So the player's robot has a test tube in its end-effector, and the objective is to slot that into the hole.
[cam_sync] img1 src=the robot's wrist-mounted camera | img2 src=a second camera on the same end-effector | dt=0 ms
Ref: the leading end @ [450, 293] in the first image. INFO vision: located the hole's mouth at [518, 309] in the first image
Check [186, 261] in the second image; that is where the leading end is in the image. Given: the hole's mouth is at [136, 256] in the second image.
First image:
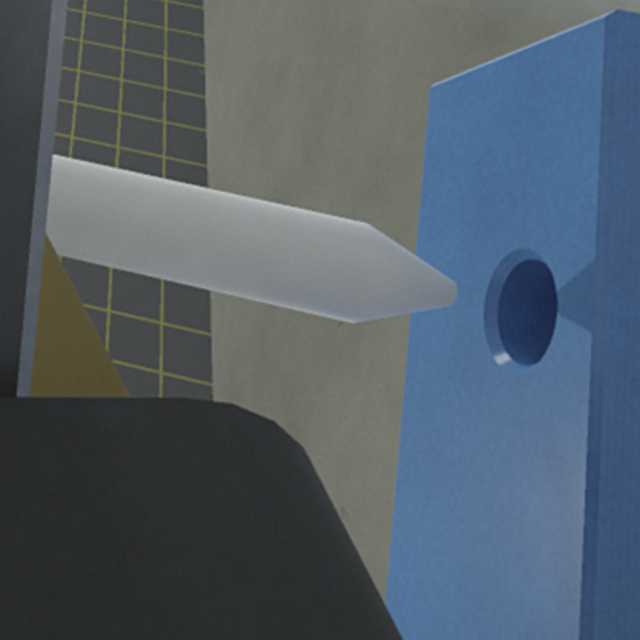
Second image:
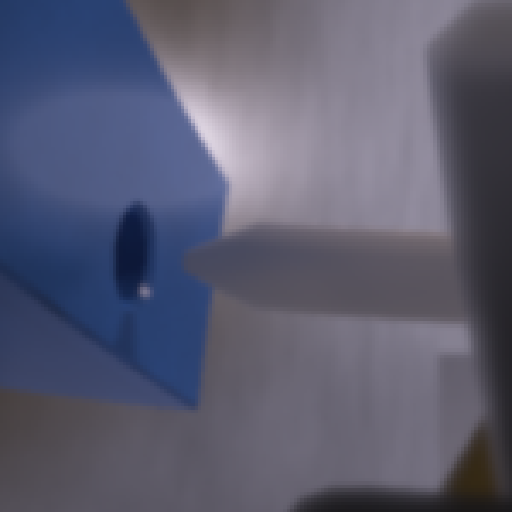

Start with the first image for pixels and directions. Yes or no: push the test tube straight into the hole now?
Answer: Yes. It's lined up and straight, so guide it straight in.
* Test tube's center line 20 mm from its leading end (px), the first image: [258, 250]
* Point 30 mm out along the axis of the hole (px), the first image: [228, 244]
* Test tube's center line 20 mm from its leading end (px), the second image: [345, 272]
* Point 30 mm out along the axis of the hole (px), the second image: [371, 271]
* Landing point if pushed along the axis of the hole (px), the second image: [136, 257]
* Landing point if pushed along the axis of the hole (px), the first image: [518, 308]
